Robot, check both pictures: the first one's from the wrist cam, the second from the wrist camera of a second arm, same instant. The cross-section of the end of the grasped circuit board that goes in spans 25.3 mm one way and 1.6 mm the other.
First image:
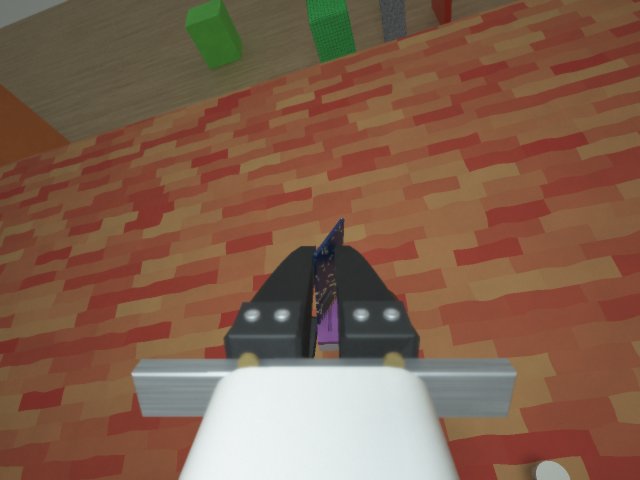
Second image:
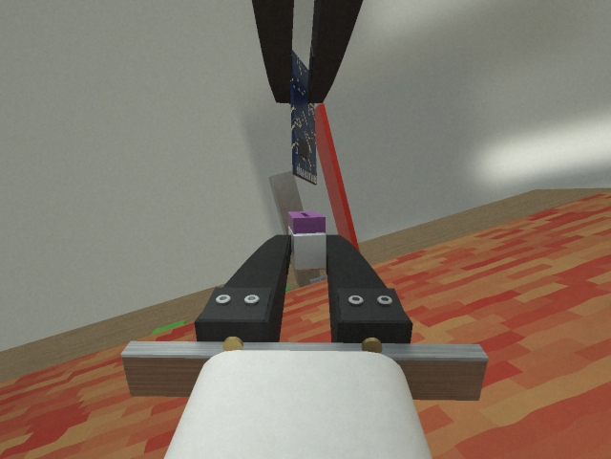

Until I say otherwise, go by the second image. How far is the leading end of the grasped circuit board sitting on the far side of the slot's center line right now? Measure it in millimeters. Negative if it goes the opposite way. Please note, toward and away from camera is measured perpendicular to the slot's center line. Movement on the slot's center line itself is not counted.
-3.7

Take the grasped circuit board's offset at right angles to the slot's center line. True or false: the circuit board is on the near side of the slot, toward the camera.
True

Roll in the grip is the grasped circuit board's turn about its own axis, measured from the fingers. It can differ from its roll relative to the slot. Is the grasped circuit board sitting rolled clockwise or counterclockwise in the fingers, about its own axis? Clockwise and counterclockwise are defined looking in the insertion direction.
Clockwise

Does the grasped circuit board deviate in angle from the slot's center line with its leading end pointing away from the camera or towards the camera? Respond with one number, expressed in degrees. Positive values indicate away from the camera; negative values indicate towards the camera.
-12

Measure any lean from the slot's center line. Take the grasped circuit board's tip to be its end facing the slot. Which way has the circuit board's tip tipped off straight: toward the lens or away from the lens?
Toward the lens, by 12°.

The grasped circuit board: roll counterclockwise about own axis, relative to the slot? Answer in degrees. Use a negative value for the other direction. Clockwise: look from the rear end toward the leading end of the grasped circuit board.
-30
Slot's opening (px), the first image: (329, 309)
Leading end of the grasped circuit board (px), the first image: (330, 306)
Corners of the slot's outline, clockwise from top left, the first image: (327, 289), (331, 289), (331, 331), (328, 331)
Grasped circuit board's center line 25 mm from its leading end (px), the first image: (329, 280)
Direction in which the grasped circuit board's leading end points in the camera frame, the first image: [0.03, 0.67, 0.74]
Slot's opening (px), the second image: (304, 214)
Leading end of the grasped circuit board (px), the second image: (305, 179)
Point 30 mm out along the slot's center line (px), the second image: (302, 152)
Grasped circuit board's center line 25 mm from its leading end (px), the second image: (304, 129)
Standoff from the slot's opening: 16.6 mm
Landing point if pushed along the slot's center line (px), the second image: (306, 214)
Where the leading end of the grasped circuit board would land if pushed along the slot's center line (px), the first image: (330, 316)
